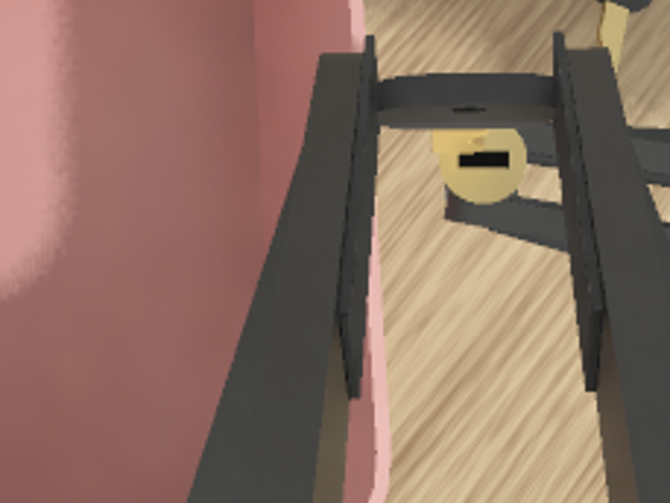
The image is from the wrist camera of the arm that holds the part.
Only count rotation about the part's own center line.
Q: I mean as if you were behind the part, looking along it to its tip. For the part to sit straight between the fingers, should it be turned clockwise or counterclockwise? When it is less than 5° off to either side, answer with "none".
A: none
